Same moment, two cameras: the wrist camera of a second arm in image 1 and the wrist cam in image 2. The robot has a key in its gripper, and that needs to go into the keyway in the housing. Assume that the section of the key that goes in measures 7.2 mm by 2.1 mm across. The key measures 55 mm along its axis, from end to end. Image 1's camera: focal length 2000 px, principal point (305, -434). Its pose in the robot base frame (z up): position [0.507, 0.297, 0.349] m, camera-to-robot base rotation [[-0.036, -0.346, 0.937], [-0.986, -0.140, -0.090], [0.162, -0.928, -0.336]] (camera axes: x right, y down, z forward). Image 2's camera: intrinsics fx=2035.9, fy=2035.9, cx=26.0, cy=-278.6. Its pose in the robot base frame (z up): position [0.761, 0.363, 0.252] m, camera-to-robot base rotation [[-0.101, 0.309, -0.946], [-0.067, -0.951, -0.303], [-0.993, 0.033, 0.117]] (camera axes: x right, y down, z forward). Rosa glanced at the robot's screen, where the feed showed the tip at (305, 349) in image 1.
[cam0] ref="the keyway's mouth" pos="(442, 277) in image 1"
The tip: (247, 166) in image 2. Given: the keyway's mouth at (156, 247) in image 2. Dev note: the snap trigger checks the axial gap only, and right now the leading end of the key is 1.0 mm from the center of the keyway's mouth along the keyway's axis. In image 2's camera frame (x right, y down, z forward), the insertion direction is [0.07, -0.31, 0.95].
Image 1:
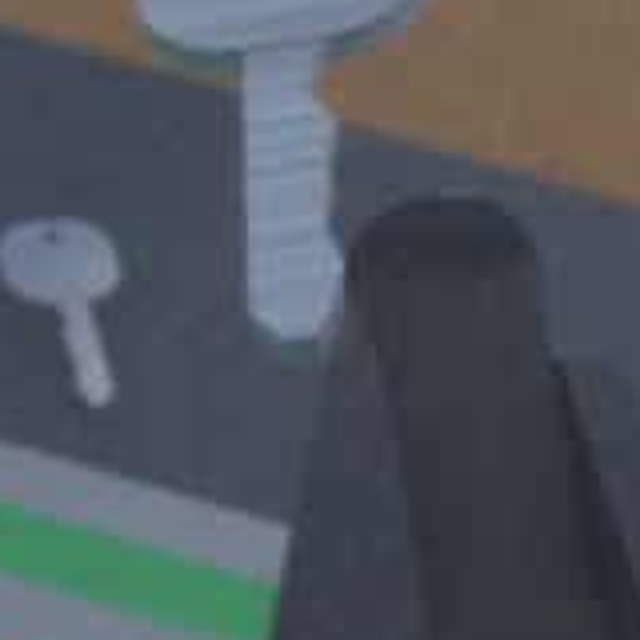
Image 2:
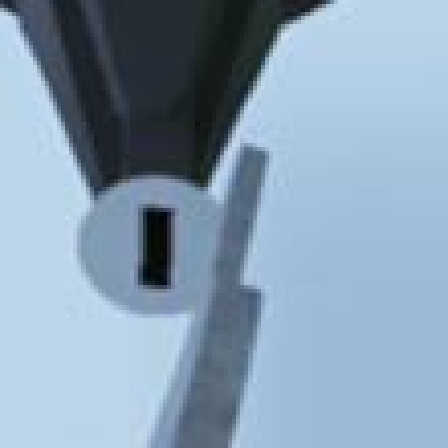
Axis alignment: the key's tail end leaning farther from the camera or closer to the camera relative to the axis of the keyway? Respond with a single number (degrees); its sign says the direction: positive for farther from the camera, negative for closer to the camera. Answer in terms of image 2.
-1.4
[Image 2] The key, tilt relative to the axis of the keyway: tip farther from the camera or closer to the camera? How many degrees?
Farther, 1.4°
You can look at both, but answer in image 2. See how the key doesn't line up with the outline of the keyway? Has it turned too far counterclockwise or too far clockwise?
clockwise
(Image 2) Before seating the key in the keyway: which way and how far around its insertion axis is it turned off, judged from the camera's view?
clockwise 15.0°
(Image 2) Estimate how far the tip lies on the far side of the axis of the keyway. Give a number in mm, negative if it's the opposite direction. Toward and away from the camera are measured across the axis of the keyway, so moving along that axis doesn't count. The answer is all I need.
-8
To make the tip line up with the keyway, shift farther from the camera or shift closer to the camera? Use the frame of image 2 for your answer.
Farther
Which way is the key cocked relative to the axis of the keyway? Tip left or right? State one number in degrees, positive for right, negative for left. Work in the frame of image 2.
8.7
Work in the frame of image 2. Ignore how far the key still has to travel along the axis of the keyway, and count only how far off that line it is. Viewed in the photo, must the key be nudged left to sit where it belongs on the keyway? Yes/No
Yes
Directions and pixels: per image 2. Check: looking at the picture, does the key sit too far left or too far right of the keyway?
Too far right
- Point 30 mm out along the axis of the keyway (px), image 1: (402, 34)
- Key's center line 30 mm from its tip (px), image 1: (289, 52)
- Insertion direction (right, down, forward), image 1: [0.04, 0.32, -0.95]
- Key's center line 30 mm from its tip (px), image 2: (194, 385)
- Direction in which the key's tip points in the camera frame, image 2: [0.22, -0.28, 0.93]
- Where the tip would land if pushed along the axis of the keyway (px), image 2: (247, 160)
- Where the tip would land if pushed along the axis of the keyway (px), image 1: (306, 359)
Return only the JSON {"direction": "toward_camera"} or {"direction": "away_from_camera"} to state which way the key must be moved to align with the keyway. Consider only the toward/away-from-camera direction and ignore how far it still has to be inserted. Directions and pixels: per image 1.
{"direction": "toward_camera"}
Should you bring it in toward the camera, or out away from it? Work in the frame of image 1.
In toward the camera
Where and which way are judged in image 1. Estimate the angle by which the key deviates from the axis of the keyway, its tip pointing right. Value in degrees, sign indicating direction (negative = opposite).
-0.8
